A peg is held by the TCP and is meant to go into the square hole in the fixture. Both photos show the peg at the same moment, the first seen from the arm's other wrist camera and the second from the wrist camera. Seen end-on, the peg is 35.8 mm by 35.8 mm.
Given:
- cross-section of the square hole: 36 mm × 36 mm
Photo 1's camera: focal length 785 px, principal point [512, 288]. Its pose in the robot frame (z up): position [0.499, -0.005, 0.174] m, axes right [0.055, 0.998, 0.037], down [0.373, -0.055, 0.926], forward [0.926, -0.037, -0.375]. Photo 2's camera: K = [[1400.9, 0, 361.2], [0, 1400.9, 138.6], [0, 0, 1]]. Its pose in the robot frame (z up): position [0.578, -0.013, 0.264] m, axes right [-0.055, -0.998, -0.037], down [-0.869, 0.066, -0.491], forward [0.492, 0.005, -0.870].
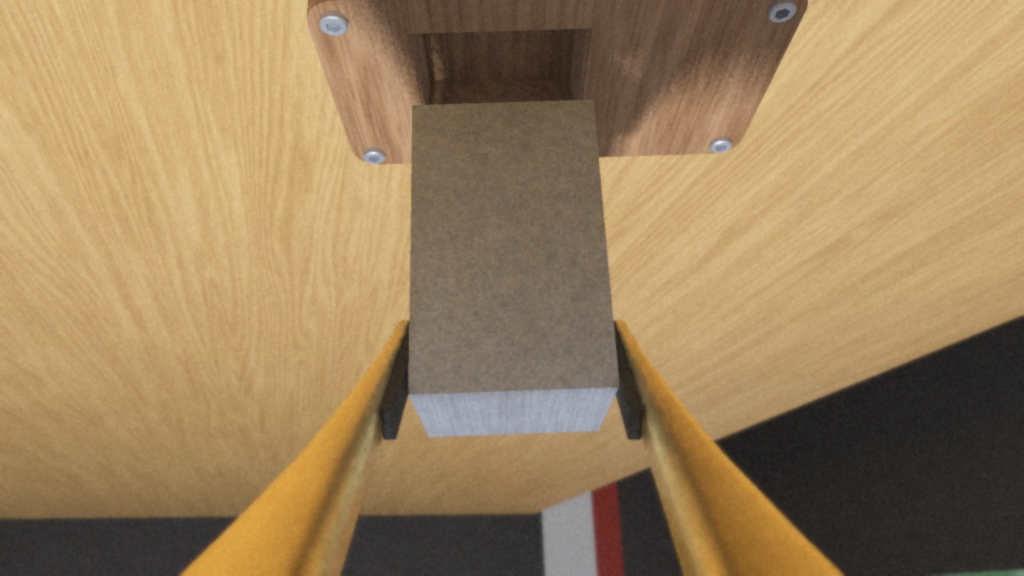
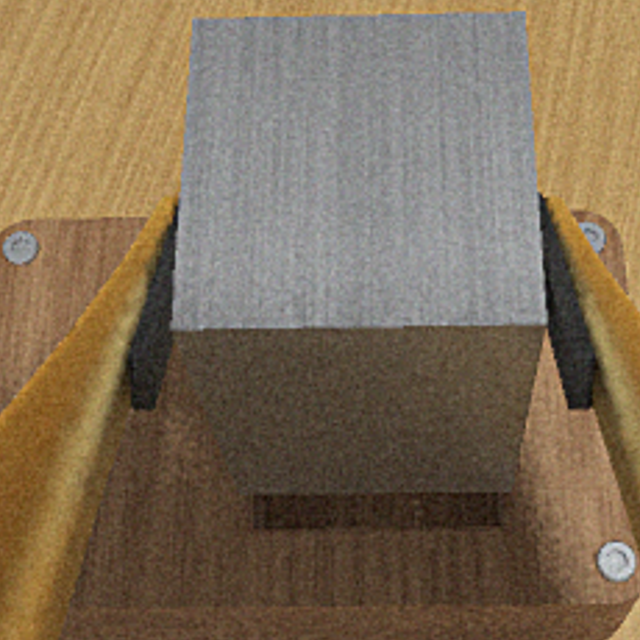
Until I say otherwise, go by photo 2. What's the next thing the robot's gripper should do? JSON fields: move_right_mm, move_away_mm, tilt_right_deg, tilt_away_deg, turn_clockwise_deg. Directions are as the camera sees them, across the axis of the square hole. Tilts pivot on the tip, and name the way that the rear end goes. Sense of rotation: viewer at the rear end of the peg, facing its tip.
{"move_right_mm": 0.0, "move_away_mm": 0.0, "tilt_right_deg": 0, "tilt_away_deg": 0, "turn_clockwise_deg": 0}
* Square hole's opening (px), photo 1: [501, 87]
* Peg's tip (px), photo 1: [503, 151]
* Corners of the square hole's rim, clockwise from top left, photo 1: [412, 36], [587, 31], [574, 129], [429, 134]
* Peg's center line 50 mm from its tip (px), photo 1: [512, 372]
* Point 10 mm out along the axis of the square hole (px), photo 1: [502, 125]
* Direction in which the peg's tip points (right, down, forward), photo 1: [-0.04, -0.93, 0.37]
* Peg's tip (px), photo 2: [374, 363]
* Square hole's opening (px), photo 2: [377, 403]
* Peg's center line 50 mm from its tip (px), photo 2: [361, 198]
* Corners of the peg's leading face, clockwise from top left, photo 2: [249, 247], [498, 243], [511, 491], [239, 494]
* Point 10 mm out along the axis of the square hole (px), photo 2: [375, 380]
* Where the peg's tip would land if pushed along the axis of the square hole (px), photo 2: [377, 403]
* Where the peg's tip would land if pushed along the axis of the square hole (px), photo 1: [501, 87]
